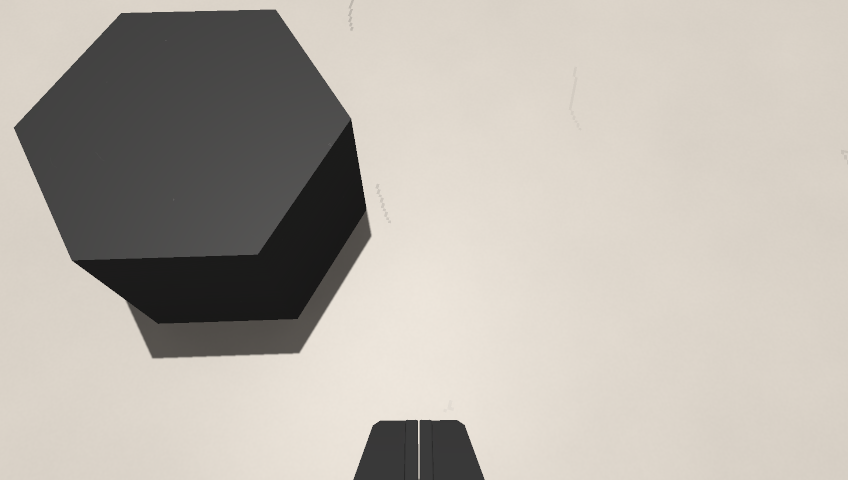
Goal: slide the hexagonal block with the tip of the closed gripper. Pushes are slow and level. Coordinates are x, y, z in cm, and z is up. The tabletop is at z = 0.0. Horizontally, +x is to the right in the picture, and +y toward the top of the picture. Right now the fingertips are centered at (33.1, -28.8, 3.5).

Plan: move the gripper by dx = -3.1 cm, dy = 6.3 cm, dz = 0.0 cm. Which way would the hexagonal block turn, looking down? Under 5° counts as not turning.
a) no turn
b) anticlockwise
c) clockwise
b

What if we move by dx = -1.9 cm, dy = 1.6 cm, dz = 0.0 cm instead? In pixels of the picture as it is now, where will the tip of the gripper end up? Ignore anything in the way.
(319, 344)
